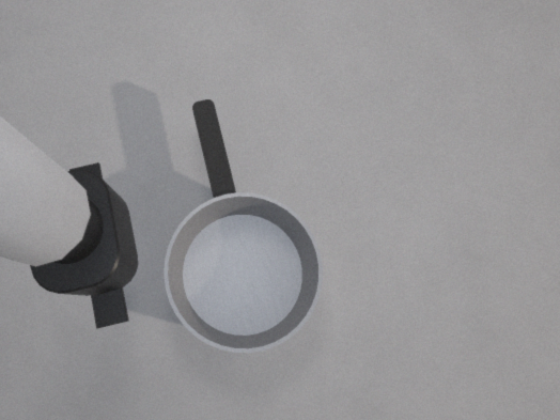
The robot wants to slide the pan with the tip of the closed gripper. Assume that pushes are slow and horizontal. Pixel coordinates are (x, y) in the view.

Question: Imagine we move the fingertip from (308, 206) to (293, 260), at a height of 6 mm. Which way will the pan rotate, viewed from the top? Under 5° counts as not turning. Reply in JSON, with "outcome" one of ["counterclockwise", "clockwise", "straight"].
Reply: {"outcome": "clockwise"}

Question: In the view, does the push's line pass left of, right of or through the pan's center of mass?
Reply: Right of it
